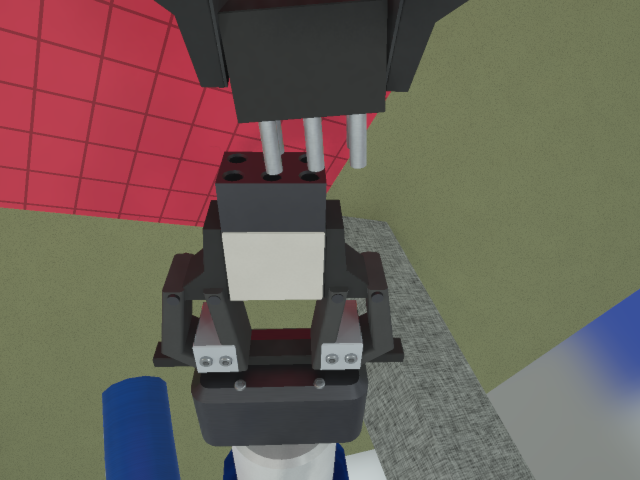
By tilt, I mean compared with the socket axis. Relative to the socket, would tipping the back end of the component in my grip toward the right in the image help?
Yes
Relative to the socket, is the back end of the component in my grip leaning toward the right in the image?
No
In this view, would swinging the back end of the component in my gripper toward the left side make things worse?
Yes
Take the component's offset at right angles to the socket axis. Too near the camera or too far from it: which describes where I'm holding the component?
Too near the camera.
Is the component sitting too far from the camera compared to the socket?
No
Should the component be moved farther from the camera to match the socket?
Yes
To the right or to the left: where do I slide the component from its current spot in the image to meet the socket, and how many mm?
To the left, 13.4 mm
